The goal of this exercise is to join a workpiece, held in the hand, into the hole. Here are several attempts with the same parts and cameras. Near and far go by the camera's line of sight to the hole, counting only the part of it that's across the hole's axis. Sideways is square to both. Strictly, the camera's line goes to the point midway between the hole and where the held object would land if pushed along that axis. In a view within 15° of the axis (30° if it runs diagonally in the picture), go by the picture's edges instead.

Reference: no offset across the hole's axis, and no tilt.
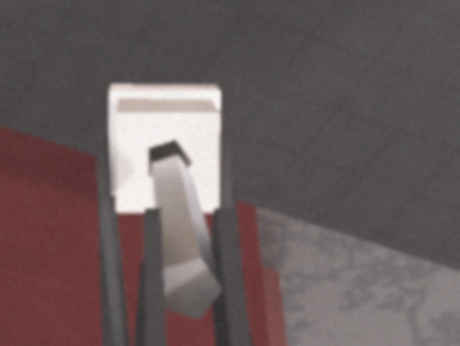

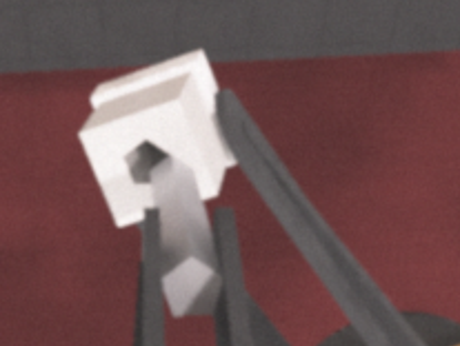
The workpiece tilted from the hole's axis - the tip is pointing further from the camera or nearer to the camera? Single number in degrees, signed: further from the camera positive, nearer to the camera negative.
+11
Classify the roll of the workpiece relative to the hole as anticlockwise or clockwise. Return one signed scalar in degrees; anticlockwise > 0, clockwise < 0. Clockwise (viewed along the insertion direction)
-1
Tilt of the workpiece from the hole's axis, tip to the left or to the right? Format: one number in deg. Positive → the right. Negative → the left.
-6
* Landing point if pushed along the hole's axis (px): (172, 174)

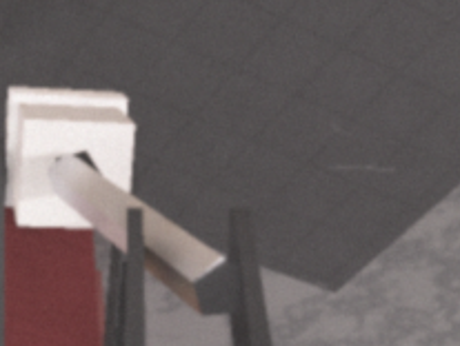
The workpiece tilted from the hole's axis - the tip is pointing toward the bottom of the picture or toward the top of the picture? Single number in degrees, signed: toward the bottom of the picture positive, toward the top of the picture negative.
-1
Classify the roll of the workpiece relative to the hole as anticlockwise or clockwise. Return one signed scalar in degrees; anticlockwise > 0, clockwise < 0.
+21
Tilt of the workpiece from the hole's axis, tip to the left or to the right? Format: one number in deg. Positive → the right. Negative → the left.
-11
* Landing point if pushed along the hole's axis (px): (67, 173)

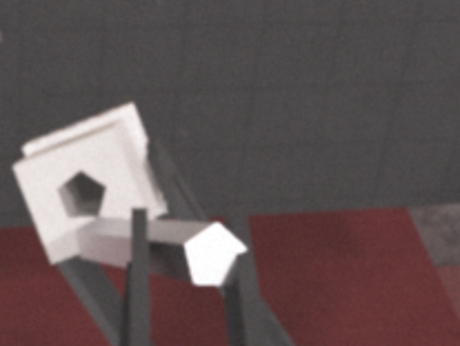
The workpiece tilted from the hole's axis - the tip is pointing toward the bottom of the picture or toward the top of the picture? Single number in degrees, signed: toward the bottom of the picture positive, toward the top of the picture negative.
+10
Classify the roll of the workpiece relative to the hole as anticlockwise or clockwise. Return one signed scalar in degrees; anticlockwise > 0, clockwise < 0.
-9
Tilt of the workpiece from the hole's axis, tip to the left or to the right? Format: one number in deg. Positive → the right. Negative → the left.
-20
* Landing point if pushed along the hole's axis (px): (98, 235)

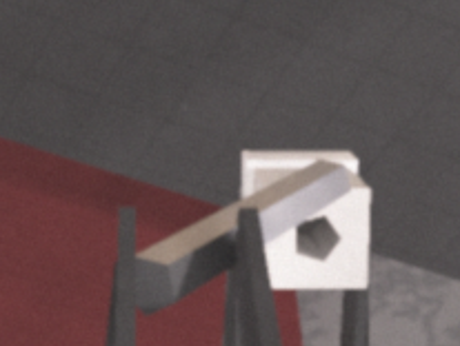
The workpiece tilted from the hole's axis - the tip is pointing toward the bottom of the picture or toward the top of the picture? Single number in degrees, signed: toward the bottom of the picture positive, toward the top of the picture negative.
-1
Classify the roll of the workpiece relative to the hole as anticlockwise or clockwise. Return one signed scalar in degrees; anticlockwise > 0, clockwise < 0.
-23
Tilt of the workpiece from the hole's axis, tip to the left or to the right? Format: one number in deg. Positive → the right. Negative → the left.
+29
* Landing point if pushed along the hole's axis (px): (317, 164)

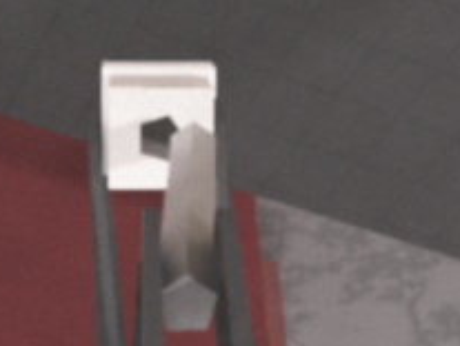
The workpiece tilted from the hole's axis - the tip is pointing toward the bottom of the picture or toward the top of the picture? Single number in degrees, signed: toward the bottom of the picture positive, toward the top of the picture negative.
-7
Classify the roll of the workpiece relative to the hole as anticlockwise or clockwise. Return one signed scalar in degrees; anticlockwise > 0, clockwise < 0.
+20
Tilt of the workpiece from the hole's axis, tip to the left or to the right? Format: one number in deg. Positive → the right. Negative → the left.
+4
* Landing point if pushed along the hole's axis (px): (190, 133)

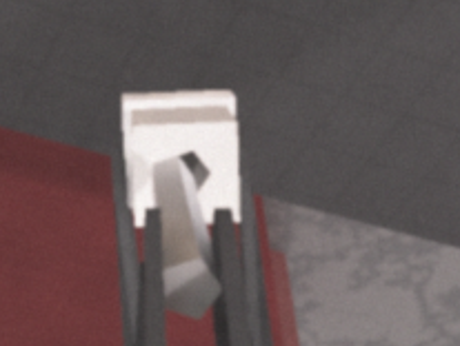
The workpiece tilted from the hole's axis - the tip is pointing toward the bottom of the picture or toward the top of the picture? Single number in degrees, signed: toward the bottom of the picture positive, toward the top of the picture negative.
+1
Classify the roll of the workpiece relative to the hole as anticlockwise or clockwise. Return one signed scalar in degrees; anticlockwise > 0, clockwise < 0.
-3
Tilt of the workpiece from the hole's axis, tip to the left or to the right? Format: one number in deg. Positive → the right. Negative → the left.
+1
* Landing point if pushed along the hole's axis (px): (168, 166)
